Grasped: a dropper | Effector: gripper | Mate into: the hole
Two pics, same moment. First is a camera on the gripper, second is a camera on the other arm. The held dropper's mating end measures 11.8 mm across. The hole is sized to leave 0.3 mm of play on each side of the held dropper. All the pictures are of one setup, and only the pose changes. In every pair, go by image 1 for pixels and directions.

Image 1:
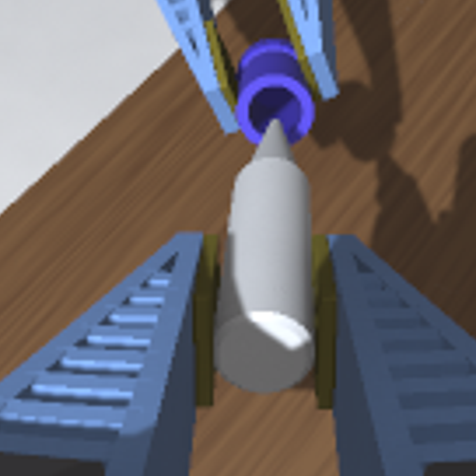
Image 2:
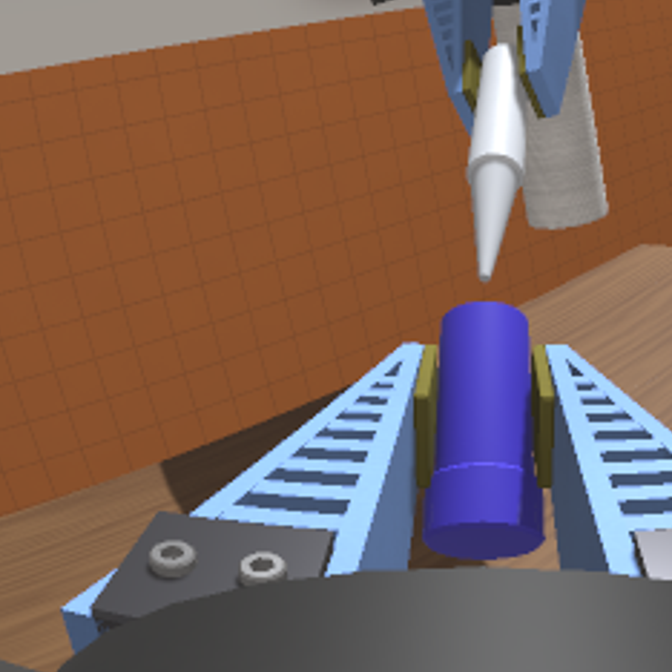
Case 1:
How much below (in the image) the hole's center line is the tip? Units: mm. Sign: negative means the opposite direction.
0.0
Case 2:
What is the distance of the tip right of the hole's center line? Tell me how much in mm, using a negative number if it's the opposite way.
0.0
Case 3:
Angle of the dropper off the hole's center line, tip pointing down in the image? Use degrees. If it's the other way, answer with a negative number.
-8

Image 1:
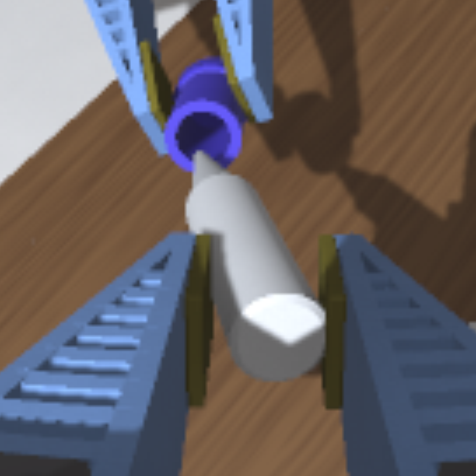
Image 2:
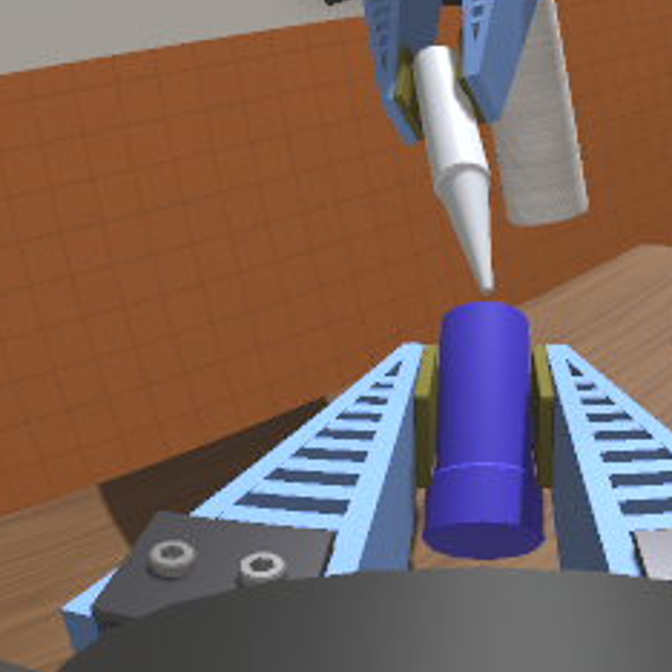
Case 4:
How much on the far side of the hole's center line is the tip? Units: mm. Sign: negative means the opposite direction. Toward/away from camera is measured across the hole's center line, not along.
1.5
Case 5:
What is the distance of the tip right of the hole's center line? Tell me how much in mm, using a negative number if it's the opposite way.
0.4

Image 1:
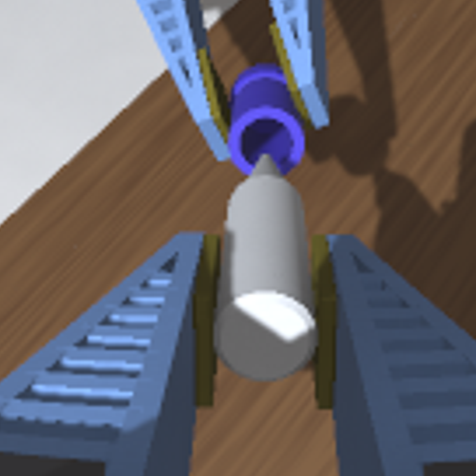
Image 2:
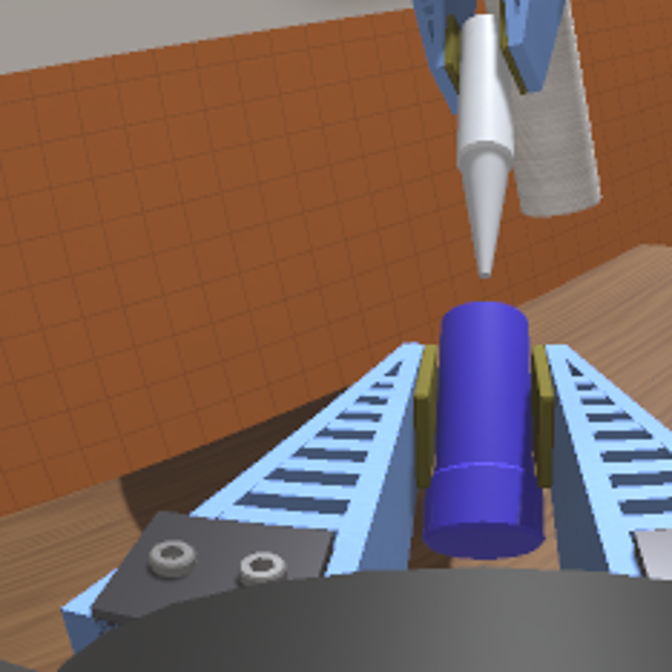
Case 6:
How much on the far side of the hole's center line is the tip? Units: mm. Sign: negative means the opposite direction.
0.0
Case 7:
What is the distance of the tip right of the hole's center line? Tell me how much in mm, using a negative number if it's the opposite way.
0.0
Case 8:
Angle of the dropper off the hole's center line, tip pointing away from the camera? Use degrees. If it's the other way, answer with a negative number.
0

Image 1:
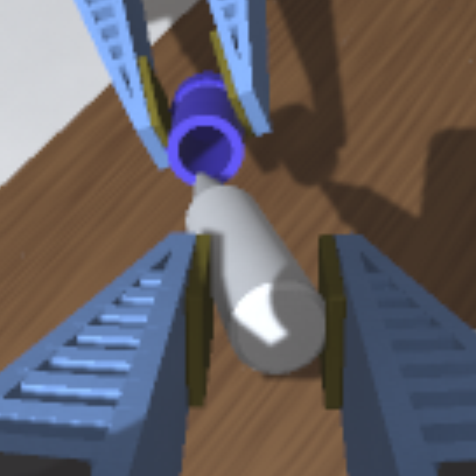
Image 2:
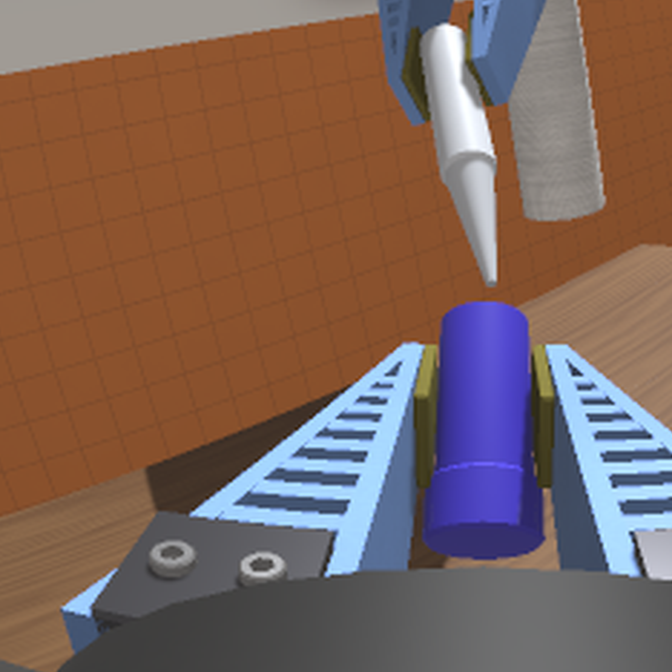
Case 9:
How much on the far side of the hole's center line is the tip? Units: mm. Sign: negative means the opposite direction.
2.7
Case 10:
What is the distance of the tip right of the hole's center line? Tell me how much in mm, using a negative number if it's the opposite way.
-0.3
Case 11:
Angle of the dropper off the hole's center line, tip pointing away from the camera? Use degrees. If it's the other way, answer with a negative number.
4
